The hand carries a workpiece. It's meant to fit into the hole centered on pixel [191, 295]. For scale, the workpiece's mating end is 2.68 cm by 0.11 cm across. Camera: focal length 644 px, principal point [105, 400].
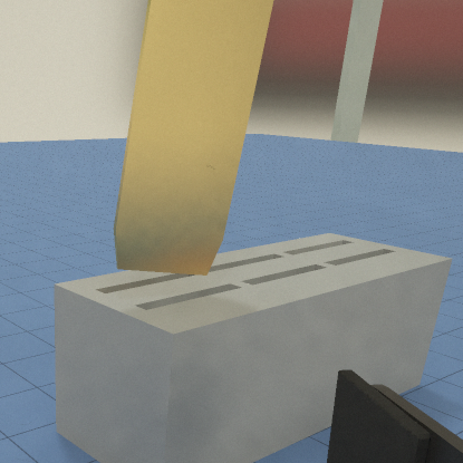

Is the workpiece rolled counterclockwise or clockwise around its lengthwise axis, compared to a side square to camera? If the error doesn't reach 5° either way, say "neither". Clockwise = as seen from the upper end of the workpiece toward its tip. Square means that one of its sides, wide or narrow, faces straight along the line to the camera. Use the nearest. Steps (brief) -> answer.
Across its tip, its midline runs from [119, 269] to [204, 275]
Square to the camera, that would run from [113, 263] to [214, 281]
So it's rolled about 34° counterclockwise
Answer: counterclockwise

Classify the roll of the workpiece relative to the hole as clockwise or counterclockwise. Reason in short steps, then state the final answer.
Across its tip, its midline runs from [119, 269] to [204, 275]
Matched to the hole, that would run from [125, 271] to [198, 273]
So it's rolled about 11° clockwise
Answer: clockwise

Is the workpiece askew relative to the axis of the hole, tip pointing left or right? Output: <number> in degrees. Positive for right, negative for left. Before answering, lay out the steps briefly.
Tip at [163, 272]
30 mm back along its center line: [191, 120]
If it were straight, that would be at [173, 119]
The difference has a component of 18.2 px right
At about 5.15 px/mm, that's 18.2 / 5.15 = 3.5 mm
Its upper end leans asin(3.5 / 30) = 7° that way, so its tip points left
Answer: -7

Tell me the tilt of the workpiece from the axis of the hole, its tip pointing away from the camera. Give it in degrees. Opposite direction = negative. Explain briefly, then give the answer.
If it were straight, the workpiece would be seen about 75° from end-on
It's seen about 82° from end-on
Its upper end leans 82 - 75 = 7° farther from the camera, so its tip points closer to the camera
Answer: -7

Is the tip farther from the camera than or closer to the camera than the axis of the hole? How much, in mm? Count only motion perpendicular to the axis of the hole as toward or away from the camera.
closer, 3.6 mm
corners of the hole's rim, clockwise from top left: [134, 305], [230, 283], [242, 287], [146, 310]
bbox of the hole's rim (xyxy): [134, 283, 242, 310]
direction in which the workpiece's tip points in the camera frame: [-0.15, 0.93, 0.35]
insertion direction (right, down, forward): [-0.02, 0.90, 0.44]
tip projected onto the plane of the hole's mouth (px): [161, 299]
